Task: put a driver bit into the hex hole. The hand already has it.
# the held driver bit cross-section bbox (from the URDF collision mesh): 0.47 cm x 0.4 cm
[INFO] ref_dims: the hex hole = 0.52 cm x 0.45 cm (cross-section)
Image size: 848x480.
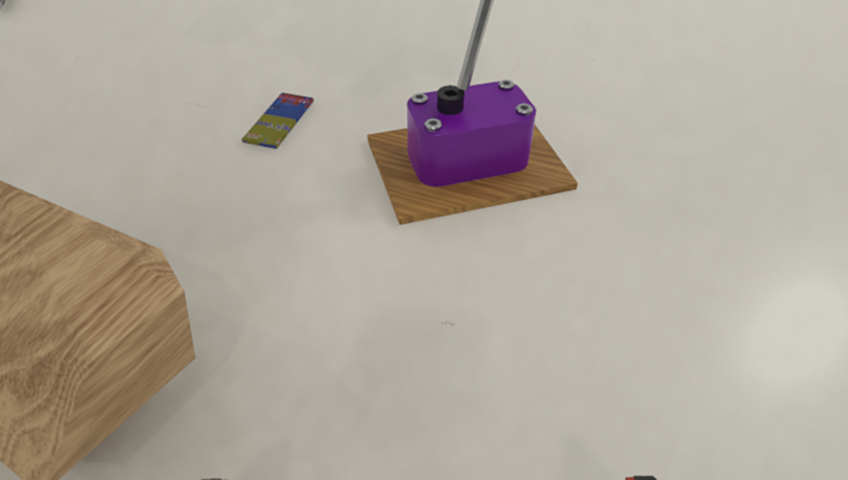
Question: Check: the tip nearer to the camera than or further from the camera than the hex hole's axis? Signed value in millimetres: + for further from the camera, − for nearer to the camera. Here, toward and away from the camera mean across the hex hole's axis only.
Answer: 1.7
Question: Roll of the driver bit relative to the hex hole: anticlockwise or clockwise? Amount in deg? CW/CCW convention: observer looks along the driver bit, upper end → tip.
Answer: Unclear from this view: probably between 46° clockwise and 11° clockwise. A closer look or another angle would help.
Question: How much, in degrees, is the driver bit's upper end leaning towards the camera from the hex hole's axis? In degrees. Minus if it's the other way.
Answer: -15
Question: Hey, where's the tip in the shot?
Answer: (462, 88)
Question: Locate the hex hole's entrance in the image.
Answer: (450, 92)
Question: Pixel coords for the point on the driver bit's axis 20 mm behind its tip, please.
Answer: (477, 35)
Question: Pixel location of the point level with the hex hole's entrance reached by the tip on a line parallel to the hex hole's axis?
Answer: (462, 90)
